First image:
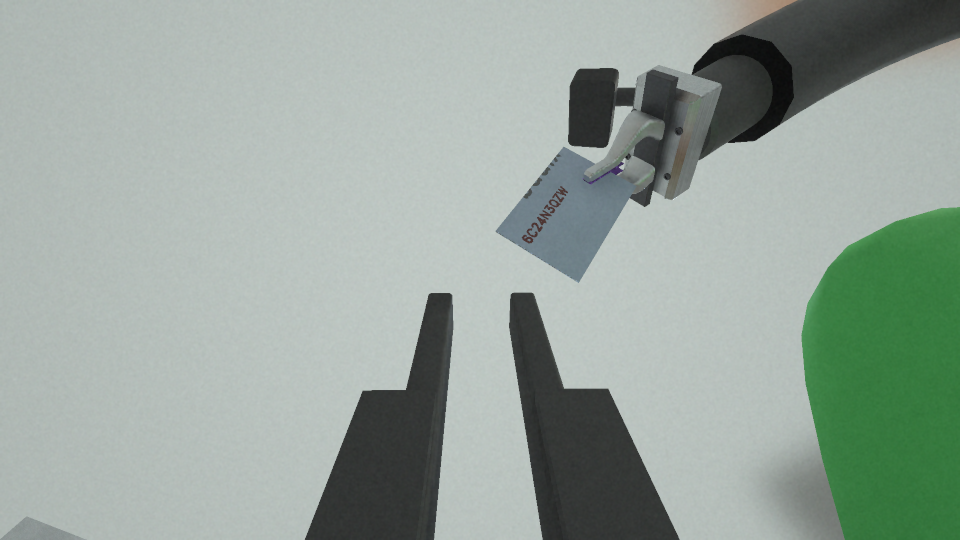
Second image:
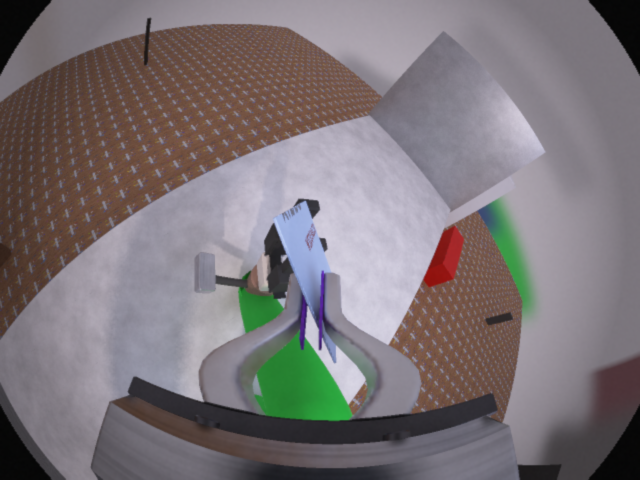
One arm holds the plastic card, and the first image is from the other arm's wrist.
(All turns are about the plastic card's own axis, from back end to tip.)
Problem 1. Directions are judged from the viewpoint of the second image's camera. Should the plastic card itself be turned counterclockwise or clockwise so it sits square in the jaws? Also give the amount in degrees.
clockwise, 20°

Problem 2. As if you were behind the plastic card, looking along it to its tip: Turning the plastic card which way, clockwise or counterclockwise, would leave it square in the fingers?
clockwise
